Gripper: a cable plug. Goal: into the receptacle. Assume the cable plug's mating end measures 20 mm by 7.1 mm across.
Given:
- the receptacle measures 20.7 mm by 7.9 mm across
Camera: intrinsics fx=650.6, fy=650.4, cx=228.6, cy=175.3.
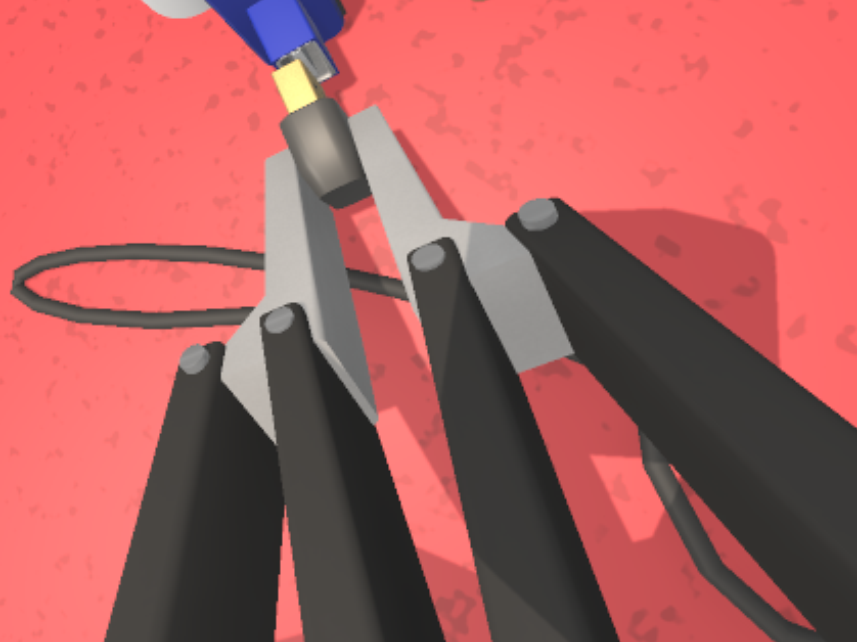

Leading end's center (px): [297, 79]
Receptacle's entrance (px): [307, 68]
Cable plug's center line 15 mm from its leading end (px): [323, 136]
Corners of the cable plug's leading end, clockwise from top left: [270, 73], [299, 57], [321, 85], [295, 99]
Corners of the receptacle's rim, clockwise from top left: [278, 61], [311, 42], [333, 74], [304, 90]
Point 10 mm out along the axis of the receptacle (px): [326, 105]
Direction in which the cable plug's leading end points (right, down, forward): [-0.35, -0.88, 0.31]
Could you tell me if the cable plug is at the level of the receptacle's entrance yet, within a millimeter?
Yes
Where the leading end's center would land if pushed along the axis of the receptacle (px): [296, 78]
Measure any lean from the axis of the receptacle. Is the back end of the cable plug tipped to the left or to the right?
left
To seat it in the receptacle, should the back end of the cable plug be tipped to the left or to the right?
right
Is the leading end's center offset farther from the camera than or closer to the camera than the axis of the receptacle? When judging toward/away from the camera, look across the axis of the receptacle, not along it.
Farther
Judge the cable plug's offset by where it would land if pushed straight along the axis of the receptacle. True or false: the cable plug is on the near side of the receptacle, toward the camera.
False
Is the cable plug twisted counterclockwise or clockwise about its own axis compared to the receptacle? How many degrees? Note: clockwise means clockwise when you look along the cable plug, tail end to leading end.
0.0 degrees
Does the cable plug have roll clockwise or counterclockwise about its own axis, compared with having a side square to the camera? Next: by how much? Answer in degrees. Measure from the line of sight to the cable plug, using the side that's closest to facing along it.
6.7 degrees counterclockwise
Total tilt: 1.7 degrees
